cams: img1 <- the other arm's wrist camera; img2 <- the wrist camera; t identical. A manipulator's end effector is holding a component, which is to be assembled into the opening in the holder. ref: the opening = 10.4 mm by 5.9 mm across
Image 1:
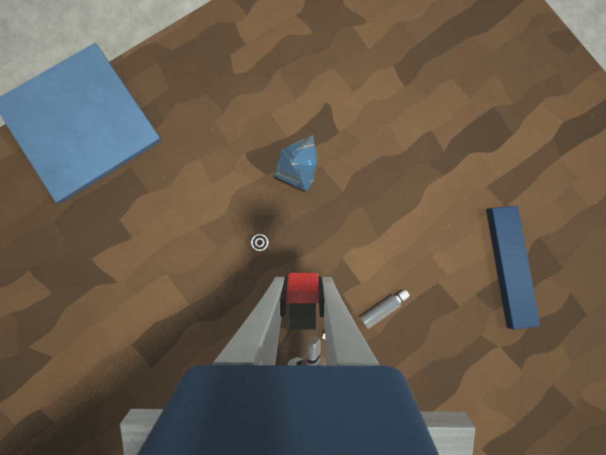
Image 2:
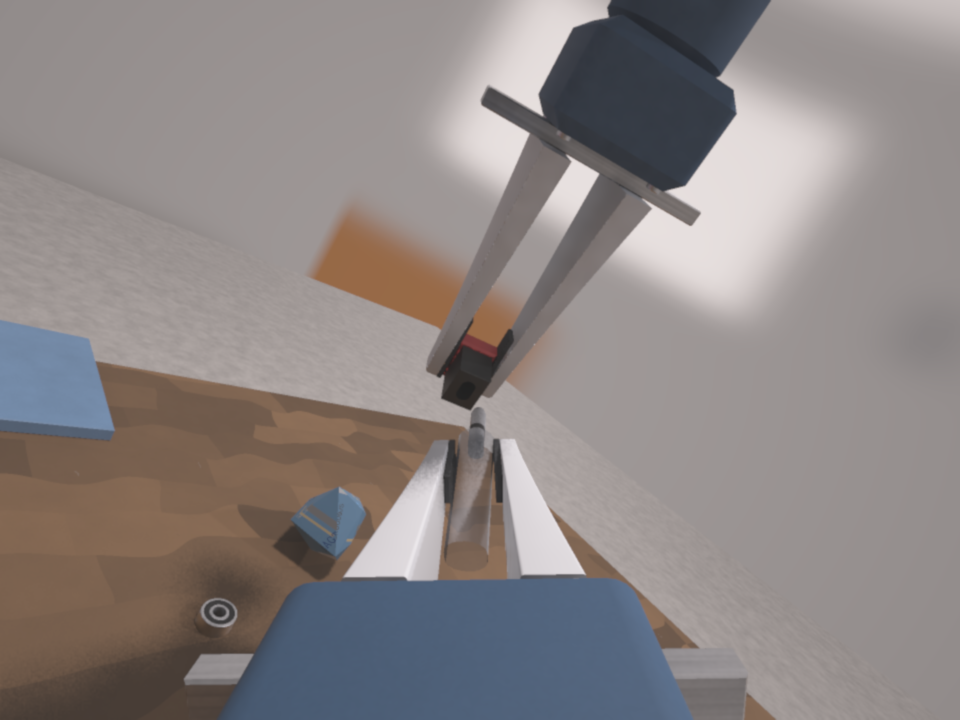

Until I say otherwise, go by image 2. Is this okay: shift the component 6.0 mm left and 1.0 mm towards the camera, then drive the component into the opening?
No. Turn the component 29° clockwise, as seen from its rear end. Then make that move, and push it straight in.
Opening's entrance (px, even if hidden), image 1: (303, 320)
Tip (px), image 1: (314, 340)
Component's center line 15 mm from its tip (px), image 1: (313, 362)
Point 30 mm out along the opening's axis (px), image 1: (303, 364)
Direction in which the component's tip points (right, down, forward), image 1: [0.01, -0.95, -0.30]
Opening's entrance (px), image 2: (465, 391)
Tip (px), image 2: (478, 414)
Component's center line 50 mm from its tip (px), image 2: (468, 525)
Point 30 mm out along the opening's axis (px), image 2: (460, 445)
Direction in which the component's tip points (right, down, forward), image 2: [0.06, -0.59, 0.81]
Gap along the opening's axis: 12.0 mm
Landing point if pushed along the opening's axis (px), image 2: (480, 394)
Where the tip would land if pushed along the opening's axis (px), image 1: (314, 321)
